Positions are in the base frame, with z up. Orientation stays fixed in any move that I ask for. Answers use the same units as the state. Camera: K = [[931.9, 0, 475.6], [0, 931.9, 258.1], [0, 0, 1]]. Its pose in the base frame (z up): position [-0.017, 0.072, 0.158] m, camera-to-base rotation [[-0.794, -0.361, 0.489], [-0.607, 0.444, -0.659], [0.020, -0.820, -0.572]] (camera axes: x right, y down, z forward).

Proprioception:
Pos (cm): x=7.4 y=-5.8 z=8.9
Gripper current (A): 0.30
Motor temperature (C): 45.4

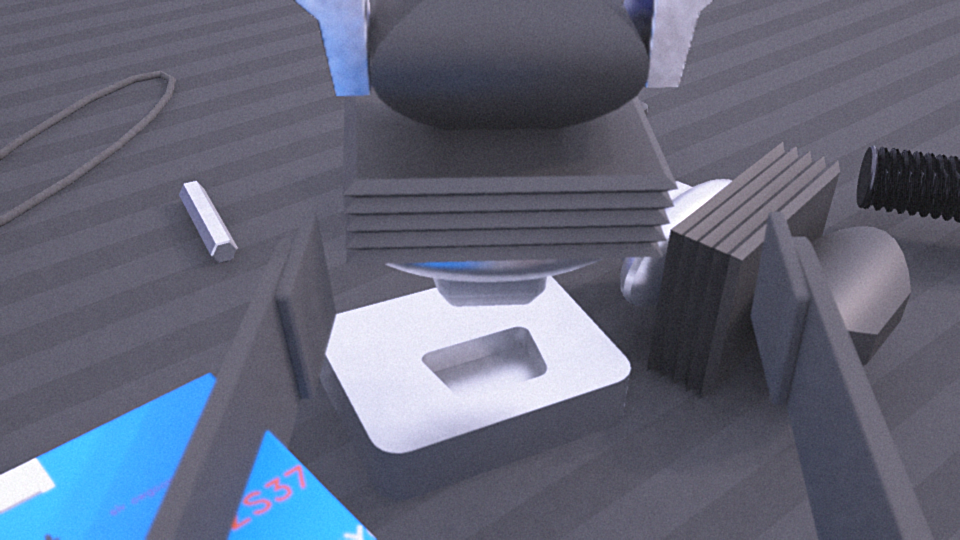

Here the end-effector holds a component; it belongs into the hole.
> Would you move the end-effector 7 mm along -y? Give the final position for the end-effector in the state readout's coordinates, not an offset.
x=7.4 y=-6.5 z=8.9

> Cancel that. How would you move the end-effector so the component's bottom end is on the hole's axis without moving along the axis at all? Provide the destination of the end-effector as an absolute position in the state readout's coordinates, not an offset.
x=7.4 y=-6.0 z=8.9

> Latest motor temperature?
45.4 C
